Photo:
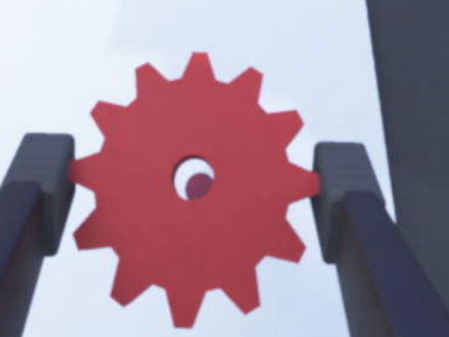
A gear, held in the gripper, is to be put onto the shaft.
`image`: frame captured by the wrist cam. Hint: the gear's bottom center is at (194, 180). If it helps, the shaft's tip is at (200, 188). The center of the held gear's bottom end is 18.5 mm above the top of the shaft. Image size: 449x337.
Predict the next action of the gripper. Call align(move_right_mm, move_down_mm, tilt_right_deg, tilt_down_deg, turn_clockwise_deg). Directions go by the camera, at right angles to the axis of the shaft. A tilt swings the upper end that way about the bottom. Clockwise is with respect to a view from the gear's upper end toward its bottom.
align(0.0, 0.0, 0, 0, 0)

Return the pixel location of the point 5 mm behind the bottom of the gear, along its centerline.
(193, 178)

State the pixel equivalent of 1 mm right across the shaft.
5.0

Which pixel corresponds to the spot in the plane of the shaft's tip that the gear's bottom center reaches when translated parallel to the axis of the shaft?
(200, 189)

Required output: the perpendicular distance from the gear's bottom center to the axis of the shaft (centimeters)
0.00 cm
